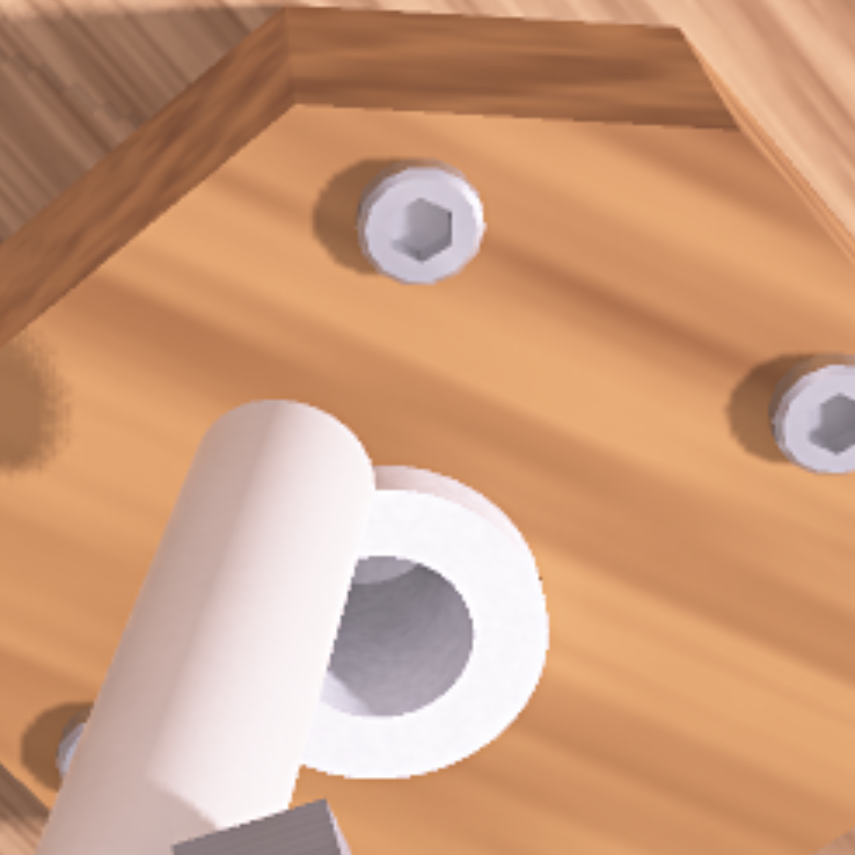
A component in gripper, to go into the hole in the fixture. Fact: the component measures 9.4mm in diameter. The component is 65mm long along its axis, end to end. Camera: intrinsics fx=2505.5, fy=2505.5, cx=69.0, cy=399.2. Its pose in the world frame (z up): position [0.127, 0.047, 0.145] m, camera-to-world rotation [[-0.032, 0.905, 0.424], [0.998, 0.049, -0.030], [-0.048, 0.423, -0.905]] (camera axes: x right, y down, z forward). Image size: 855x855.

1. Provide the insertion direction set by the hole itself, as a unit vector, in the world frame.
[0.00, 0.00, -1.00]
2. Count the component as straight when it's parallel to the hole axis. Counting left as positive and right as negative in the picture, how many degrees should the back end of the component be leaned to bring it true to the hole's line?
-12°
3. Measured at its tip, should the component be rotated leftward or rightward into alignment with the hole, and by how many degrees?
Leftward, 12°
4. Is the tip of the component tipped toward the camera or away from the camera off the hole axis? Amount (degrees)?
Toward, 4 deg
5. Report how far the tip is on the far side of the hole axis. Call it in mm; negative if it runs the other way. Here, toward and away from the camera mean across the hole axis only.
-14.8
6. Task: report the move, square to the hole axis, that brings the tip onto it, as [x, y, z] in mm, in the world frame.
[13.9, 6.6, 0.0]
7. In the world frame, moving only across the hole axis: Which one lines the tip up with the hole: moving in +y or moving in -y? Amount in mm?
+y, 6.6 mm
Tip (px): (283, 479)
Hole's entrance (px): (379, 638)
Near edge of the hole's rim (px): (371, 556)
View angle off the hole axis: 31 deg
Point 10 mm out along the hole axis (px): (391, 734)
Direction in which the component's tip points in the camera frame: [0.25, -0.49, 0.83]
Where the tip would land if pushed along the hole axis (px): (278, 410)
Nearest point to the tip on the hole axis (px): (389, 716)
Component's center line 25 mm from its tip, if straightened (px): (300, 747)
